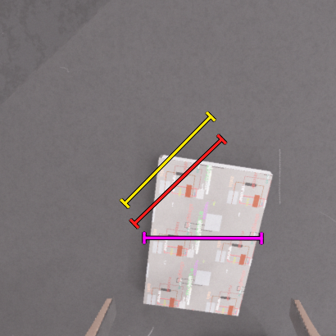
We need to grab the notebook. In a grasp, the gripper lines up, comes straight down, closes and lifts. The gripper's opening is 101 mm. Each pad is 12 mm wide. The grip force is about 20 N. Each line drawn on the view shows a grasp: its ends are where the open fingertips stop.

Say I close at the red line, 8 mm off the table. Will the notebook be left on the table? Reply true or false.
true
